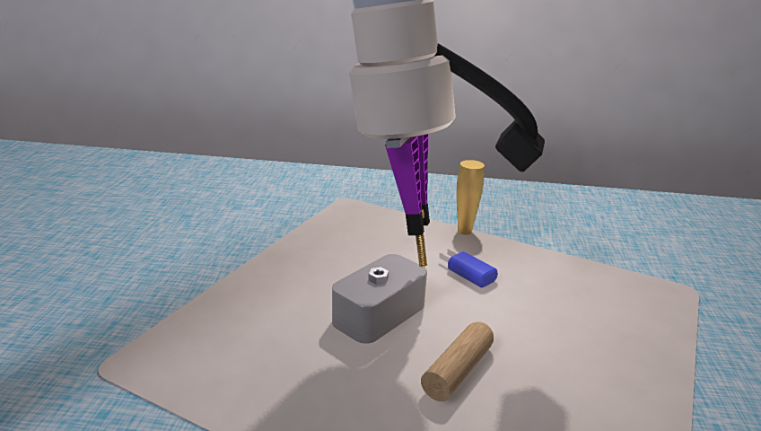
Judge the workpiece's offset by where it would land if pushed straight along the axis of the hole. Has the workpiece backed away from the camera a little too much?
Yes

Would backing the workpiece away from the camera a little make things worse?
Yes

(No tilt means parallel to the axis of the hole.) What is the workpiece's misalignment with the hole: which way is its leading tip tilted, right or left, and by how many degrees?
Right, 10 degrees

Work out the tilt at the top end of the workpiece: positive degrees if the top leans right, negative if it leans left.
-10°

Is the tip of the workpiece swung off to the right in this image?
Yes.

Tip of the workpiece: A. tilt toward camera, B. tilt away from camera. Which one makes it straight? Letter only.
B

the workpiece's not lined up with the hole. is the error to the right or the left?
to the right

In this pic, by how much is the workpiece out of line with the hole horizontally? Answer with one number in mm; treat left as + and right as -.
-40.6 mm

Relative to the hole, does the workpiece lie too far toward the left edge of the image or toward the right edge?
It lies too far toward the right edge.
